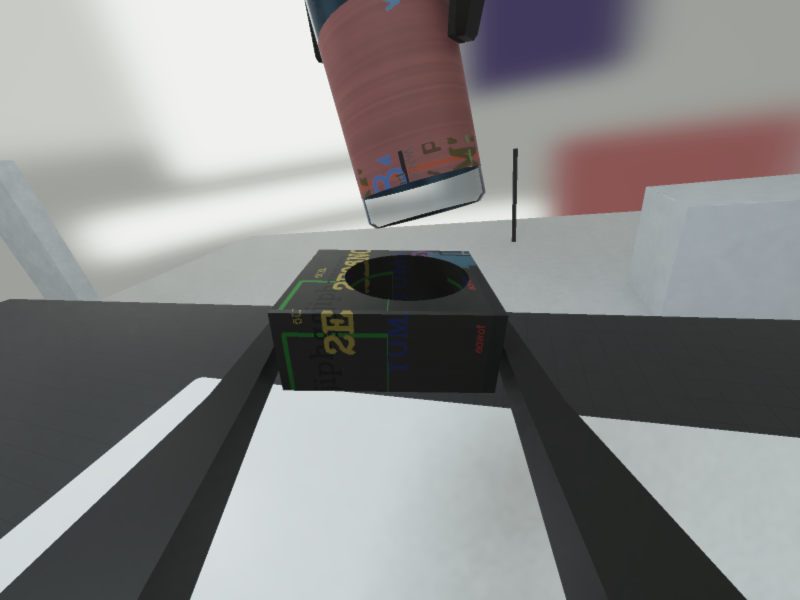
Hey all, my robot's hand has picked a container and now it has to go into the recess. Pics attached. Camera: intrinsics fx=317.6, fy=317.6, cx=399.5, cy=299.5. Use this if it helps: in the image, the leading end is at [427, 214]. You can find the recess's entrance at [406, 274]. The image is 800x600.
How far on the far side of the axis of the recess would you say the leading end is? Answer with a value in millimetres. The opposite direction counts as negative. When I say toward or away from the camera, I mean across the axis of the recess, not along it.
10.1

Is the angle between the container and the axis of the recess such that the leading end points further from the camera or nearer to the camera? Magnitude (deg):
Nearer, 9°

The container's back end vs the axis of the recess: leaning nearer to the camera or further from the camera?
Further

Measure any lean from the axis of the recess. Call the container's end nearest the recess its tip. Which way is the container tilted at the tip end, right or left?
Right

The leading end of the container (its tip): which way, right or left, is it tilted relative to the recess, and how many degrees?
Right, 16°
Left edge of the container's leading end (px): [376, 228]
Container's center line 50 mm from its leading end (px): [389, 54]
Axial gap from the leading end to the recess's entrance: 18.9 mm
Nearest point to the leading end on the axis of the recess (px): [407, 220]
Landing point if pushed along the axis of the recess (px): [424, 264]
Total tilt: 18°
